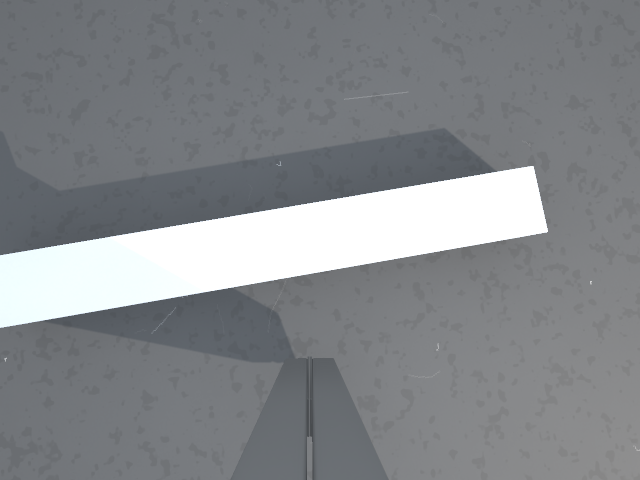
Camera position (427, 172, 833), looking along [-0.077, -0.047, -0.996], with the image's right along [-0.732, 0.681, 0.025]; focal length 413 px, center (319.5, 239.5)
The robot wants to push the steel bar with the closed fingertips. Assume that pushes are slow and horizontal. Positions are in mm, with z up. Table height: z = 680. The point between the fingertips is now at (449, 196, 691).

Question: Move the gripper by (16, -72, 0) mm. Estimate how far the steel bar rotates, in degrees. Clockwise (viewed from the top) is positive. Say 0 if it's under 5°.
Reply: 14

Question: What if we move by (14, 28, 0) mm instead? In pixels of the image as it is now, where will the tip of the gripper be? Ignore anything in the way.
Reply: (337, 466)

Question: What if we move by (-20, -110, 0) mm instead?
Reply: (140, 100)
